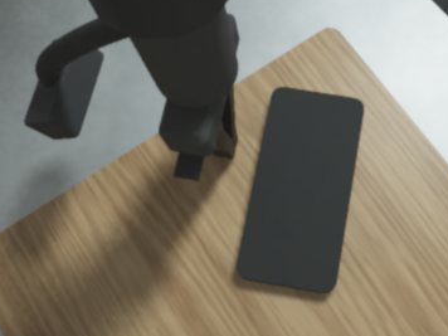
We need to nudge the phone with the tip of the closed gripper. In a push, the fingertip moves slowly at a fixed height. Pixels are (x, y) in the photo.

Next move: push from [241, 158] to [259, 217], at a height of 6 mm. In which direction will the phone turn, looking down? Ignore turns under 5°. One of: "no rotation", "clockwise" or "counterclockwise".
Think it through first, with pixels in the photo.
In the photo, it goes mostly down.
The center of mass is at [302, 186].
The push's line passes left of the center of mass.
Pushing down, left of the center of mass, turns it counterclockwise.
Answer: counterclockwise
